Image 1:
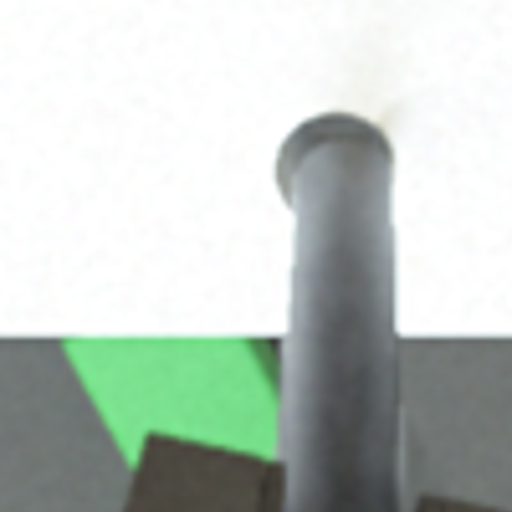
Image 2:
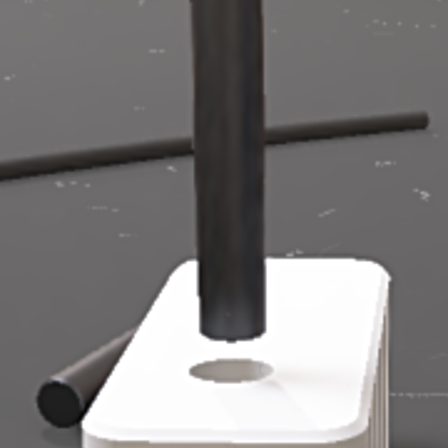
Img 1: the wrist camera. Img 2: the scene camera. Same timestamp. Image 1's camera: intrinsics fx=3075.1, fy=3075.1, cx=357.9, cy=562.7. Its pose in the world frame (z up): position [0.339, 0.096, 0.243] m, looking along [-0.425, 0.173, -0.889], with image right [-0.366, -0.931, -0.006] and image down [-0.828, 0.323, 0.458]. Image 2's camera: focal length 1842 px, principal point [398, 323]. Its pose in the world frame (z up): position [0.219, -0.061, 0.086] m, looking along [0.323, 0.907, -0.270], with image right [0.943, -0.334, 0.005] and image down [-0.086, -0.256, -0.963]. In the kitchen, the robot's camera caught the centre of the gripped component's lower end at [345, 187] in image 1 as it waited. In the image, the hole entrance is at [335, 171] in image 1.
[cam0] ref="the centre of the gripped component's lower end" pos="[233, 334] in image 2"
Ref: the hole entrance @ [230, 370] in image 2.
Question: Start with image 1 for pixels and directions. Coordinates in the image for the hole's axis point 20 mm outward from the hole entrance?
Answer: [331, 272]
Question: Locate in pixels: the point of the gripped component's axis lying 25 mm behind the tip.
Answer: [341, 319]
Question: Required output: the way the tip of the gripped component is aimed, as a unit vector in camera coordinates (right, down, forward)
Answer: [0.01, -0.46, 0.89]
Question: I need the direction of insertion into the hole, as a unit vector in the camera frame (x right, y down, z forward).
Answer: [0.01, -0.46, 0.89]
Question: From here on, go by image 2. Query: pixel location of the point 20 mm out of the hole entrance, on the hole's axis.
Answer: [227, 192]
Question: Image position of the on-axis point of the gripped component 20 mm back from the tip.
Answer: [229, 153]
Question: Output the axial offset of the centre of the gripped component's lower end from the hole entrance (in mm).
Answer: 4 mm
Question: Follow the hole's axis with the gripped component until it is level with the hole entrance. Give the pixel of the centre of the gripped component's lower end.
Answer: [233, 372]
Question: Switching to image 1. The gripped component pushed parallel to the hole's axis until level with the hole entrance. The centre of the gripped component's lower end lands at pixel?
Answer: [346, 166]
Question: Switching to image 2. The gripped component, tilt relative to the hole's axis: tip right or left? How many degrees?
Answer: 0°
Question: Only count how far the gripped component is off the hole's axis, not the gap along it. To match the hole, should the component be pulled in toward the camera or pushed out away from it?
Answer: Pushed out
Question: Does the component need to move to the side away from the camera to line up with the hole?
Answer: Yes
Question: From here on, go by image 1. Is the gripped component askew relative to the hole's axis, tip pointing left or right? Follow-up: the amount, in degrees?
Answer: 0°
